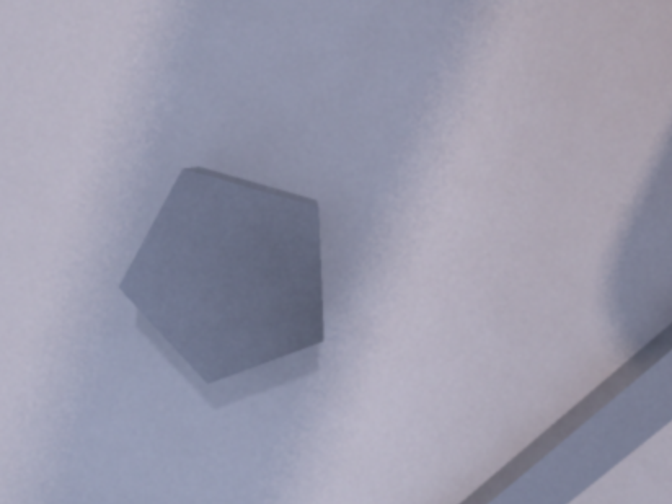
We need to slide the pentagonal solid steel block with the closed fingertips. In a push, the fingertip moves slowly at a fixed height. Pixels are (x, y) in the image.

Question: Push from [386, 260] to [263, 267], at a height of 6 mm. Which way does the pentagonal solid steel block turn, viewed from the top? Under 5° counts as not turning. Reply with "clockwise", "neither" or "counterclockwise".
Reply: neither
